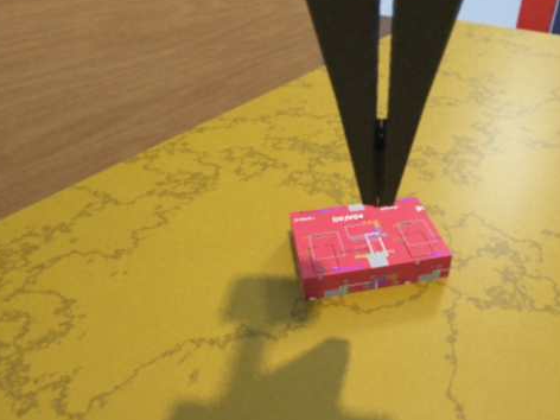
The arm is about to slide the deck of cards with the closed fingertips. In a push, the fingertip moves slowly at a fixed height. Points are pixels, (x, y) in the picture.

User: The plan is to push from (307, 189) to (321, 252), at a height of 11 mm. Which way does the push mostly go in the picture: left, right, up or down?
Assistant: down

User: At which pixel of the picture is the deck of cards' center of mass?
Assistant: (366, 243)

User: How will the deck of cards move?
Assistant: It slides, and turns counterclockwise by about 40° (seen from above).
